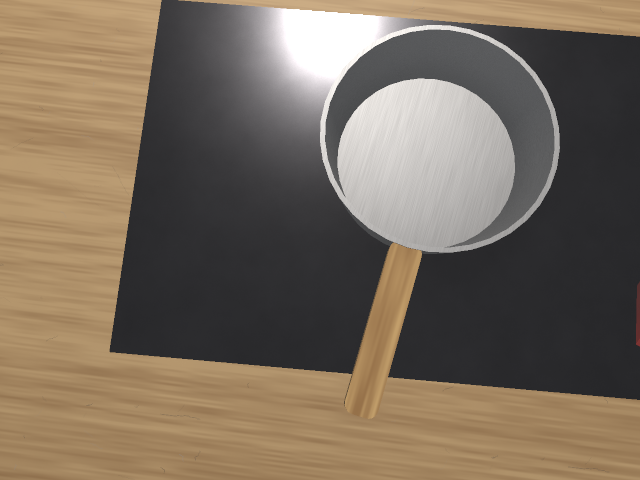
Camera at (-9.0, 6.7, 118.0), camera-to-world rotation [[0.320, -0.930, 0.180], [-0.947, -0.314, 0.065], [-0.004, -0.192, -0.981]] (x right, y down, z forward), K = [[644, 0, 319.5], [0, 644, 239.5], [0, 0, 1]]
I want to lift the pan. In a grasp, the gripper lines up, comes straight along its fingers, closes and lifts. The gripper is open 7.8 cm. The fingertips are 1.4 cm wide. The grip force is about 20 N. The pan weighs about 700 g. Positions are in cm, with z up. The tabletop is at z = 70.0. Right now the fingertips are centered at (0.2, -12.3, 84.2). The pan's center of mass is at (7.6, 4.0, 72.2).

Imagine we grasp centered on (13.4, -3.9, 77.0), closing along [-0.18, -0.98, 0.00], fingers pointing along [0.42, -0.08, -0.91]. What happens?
The fingers miss it, and close on air.
